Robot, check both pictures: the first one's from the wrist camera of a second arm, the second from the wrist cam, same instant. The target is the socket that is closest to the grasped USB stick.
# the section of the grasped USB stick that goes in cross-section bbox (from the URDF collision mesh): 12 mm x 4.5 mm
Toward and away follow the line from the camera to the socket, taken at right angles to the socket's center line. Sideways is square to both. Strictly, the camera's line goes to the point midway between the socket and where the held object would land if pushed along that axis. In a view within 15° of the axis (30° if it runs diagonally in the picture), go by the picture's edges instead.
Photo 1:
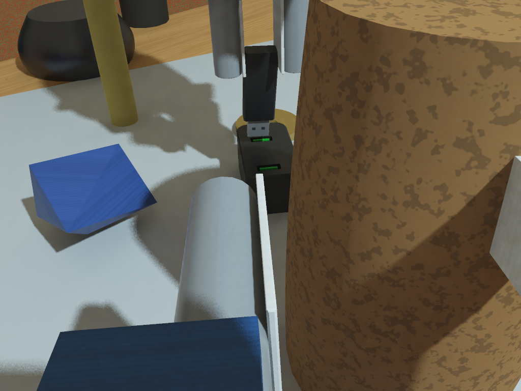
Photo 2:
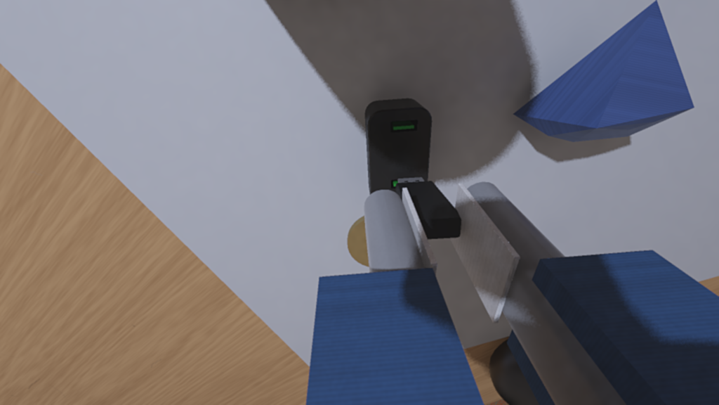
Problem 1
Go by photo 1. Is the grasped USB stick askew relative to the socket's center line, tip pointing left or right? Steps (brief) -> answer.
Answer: Tip at (257, 134)
50 mm back along its center line: (260, 54)
If it were straight, that would be at (255, 47)
The difference has a component of 5.3 px right
At about 2.0 px/mm, that's 5.3 / 2.0 = 2.6 mm
Its back end leans asin(2.6 / 50) = 3° that way, so its tip points left
Final answer: Left

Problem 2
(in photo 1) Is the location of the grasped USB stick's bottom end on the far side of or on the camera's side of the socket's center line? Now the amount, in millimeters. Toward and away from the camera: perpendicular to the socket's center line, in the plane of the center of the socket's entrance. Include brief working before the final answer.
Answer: Photo 1: tip at (257, 134), socket at (261, 139)
Photo 2: tip at (409, 182), socket at (403, 183)
Let g be the gap along the axis, d the offset away from photo 1's camera, and s the offset to the right in photo 1
s ≈ -2.0 mm
In photo 1 it looks 2.9 mm out along the axis: 0.86 g + 0.5 d = 2.9
In photo 2 it looks 0.6 mm out along the axis: 0.47 g + 0.79 d - 0.4 s = 0.6
Solving: g = 5.4 mm, d = -3.5 mm
Final answer: 3.5 mm to the camera's side

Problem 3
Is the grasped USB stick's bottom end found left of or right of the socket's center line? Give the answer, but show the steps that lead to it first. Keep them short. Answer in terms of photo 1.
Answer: Tip at (257, 134), socket at (261, 139)
Gap along the axis ≈ 5.4 mm
Pushed straight in, it lands at (257, 142)
Its miss has a component of 3.5 px left
Scale that way ≈ 1.72 px/mm
Offset = 3.5 / 1.72 = 2.0 mm
Final answer: Left

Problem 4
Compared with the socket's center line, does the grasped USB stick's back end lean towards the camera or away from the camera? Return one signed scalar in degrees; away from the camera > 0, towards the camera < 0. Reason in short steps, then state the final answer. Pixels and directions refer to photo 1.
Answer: If it were straight, the grasped USB stick would be seen about 60° from end-on
It's seen about 52° from end-on
Its back end leans 60 - 52 = 8° towards the camera, so its tip points away from the camera
Final answer: -8

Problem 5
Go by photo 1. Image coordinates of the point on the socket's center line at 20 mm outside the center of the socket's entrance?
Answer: (260, 107)

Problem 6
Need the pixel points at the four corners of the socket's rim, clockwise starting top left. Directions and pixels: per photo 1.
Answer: (250, 137), (271, 136), (272, 140), (251, 142)

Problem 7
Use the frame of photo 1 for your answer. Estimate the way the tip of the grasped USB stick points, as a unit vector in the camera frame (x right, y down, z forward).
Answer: [-0.03, 0.70, 0.72]

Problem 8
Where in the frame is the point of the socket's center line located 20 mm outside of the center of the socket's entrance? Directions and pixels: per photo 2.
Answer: (410, 202)

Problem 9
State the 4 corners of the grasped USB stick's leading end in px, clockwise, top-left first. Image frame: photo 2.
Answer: (397, 178), (421, 177), (421, 185), (397, 187)

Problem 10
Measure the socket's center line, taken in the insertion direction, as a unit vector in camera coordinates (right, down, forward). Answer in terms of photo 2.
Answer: [-0.04, -0.50, 0.86]

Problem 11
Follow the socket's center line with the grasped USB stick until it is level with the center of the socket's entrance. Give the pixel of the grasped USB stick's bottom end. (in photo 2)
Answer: (407, 177)

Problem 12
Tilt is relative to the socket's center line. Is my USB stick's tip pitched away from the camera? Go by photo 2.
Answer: Yes.

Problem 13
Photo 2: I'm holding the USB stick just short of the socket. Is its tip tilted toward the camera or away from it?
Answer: Away from the camera.
